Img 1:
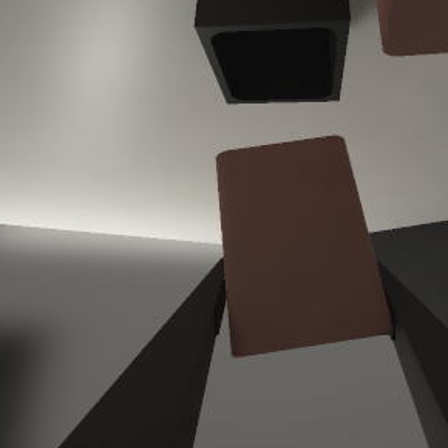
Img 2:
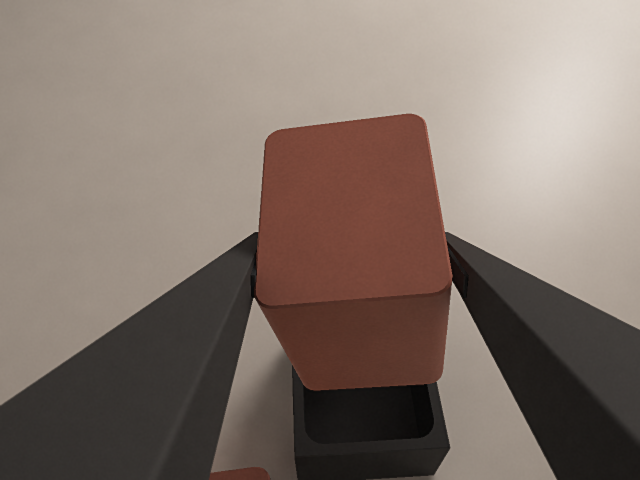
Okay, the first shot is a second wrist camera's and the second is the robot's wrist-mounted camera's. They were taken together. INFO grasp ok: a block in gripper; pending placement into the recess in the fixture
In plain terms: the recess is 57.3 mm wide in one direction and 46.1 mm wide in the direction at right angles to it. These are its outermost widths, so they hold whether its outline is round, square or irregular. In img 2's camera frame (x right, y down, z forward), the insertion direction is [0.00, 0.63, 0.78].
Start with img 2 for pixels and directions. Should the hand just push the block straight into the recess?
Not yet. Swing the block's back end 8.0° right and 6.1° farther from the camera, pivoting on its leading end. Twist it 3.4° counterclockwise, as seen from its back end. Then slide it straight in.
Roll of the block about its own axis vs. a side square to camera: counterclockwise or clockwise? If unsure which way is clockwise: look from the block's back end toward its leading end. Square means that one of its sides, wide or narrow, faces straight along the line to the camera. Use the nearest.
clockwise
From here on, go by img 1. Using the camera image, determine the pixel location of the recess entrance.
(277, 69)
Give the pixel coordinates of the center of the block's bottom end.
(280, 172)
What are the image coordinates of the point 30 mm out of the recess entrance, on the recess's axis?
(277, 139)
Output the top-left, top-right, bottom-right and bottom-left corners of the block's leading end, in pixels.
(215, 152), (343, 133), (329, 187), (233, 201)
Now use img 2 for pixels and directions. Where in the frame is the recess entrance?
(362, 364)
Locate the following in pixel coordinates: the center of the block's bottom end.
(366, 305)
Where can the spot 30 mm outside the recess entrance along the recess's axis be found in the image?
(367, 325)
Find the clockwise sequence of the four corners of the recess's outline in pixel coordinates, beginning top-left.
(299, 303), (410, 297), (437, 437), (305, 445)
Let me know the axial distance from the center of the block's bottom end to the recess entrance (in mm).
42.7 mm
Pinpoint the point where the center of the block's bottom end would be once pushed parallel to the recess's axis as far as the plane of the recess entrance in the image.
(359, 364)
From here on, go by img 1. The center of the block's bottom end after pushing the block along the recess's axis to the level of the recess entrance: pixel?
(280, 69)
